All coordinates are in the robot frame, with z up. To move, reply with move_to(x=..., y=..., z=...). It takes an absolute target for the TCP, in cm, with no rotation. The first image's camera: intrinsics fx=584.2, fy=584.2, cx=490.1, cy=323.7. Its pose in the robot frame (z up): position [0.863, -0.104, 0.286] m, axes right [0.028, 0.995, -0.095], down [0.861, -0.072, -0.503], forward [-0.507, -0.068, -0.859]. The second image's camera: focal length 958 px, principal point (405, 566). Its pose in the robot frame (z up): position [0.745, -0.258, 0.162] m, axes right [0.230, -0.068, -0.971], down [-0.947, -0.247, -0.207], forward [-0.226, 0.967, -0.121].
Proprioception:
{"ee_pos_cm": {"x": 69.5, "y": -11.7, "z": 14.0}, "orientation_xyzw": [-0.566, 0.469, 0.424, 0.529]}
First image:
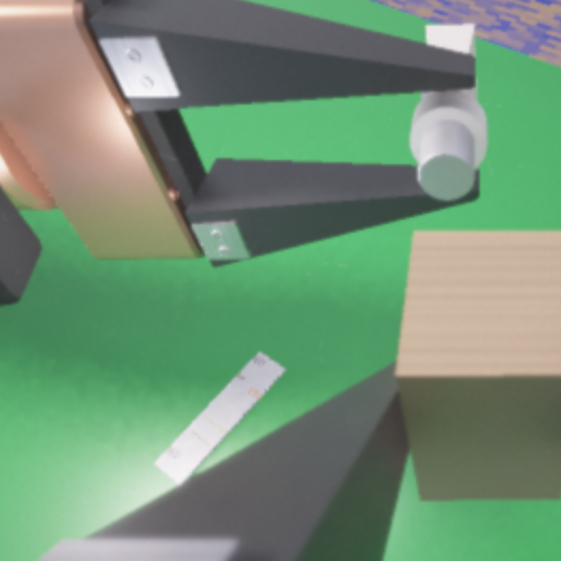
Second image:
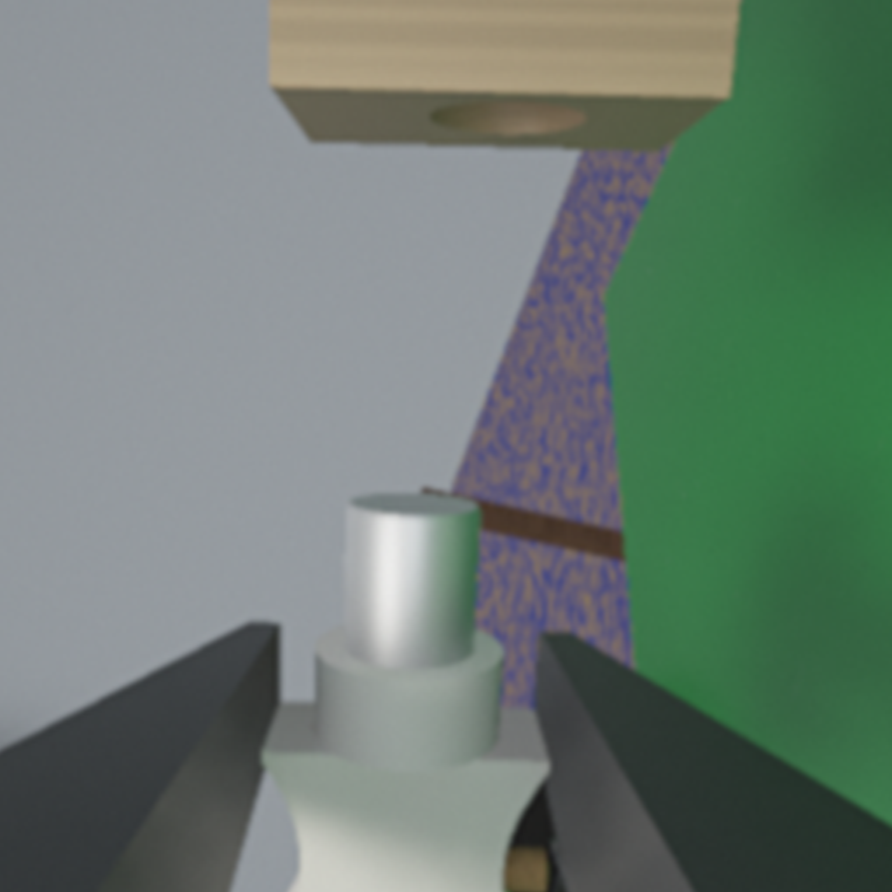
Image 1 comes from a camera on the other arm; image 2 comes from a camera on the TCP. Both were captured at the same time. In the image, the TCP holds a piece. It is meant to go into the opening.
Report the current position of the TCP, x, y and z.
{"x": 69.5, "y": -11.7, "z": 14.0}
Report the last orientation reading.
[-0.566, 0.469, 0.424, 0.529]
